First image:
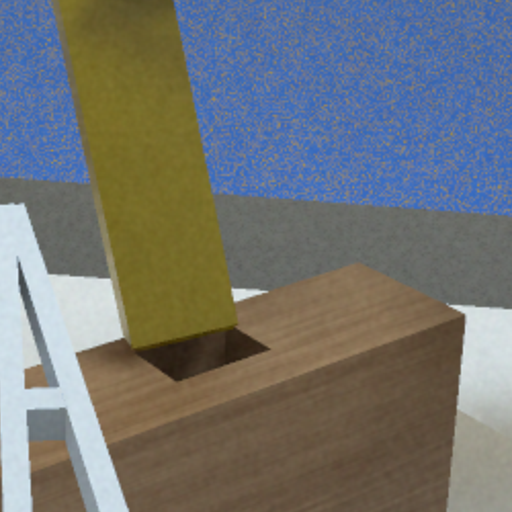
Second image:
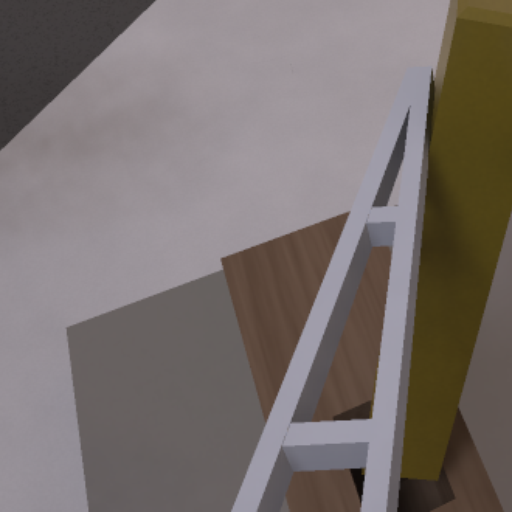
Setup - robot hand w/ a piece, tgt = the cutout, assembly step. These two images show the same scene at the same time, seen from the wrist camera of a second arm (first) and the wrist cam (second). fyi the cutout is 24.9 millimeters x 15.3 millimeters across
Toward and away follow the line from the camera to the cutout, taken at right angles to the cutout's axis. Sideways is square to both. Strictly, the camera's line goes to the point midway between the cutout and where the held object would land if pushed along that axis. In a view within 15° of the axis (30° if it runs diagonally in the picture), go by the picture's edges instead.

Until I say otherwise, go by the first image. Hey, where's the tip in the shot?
x=180, y=334
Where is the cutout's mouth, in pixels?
x=202, y=350
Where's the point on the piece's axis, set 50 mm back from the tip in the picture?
x=132, y=105
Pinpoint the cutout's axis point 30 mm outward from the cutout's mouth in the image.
x=205, y=220
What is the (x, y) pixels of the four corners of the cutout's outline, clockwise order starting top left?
x=133, y=352, x=226, y=322, x=271, y=349, x=176, y=382
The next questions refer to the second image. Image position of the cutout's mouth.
x=392, y=456
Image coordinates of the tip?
x=404, y=425
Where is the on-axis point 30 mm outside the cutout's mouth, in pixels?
x=367, y=369
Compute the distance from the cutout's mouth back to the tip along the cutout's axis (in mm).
3.1 mm
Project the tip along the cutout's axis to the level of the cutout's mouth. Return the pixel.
x=406, y=433
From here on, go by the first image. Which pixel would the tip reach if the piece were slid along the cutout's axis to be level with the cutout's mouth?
x=180, y=347
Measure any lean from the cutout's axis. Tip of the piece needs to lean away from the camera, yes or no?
Yes
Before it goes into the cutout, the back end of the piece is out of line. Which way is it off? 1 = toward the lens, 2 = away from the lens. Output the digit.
2
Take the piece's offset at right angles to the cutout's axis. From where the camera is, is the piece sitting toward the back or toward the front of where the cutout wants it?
back
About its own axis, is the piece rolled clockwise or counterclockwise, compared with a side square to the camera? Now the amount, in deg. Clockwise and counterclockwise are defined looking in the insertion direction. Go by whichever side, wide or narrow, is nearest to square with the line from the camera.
counterclockwise, 9 degrees
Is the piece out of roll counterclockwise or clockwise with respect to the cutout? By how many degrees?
clockwise, 24 degrees
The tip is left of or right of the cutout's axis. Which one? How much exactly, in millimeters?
left, 4.7 mm
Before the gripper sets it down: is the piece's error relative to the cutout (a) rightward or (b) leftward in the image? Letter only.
b
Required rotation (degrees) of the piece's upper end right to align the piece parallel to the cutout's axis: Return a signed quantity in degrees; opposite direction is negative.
12
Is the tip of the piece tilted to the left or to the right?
The tip is tilted to the right.
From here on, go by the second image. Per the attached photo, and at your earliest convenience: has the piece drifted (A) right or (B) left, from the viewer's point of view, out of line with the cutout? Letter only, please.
A
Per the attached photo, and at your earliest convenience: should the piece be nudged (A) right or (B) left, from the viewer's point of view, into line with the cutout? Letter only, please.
B
